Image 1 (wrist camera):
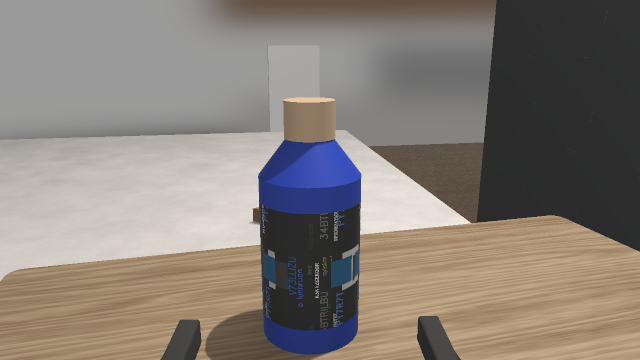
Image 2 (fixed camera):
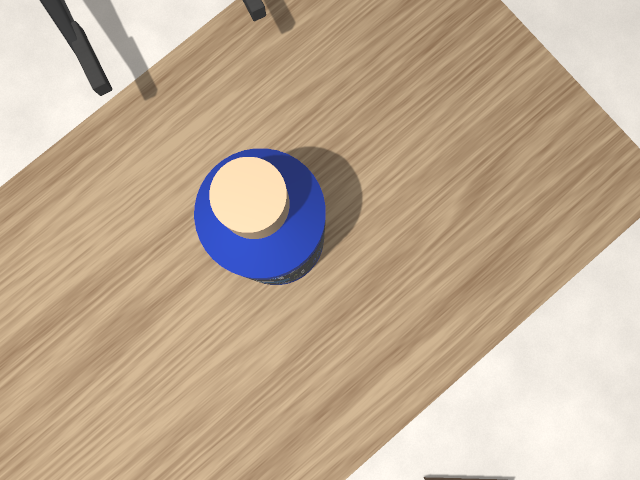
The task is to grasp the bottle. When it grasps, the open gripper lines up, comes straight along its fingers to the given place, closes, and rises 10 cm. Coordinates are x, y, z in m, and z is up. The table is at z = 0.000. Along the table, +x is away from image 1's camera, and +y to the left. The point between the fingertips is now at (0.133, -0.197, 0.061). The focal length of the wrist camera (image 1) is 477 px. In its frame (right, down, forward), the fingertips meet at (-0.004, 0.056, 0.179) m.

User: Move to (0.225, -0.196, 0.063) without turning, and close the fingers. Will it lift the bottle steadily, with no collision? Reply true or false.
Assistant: true

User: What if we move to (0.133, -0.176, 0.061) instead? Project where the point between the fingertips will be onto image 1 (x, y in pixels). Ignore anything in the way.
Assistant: (254, 329)
